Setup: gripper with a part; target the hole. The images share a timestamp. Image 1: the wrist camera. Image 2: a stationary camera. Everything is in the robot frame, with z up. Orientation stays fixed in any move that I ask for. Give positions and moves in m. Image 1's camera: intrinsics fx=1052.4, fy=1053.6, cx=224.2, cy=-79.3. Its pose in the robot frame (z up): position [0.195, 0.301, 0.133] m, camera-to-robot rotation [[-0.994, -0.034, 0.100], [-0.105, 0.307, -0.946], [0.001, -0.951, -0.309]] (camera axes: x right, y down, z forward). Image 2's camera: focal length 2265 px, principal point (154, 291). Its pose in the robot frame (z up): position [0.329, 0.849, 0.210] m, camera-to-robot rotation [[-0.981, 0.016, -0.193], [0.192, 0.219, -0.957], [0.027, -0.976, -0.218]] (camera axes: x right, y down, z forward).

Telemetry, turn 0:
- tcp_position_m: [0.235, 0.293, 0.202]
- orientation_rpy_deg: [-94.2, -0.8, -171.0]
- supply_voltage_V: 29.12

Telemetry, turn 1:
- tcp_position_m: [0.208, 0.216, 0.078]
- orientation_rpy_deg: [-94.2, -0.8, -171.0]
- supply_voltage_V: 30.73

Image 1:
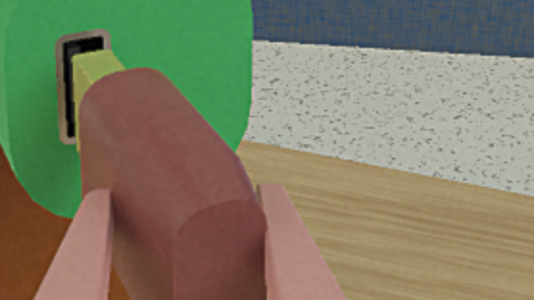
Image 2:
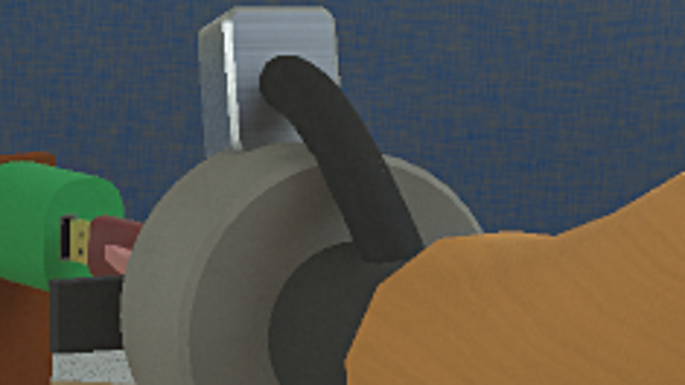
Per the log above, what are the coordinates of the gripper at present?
[0.208, 0.216, 0.078]
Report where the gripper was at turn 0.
[0.235, 0.293, 0.202]
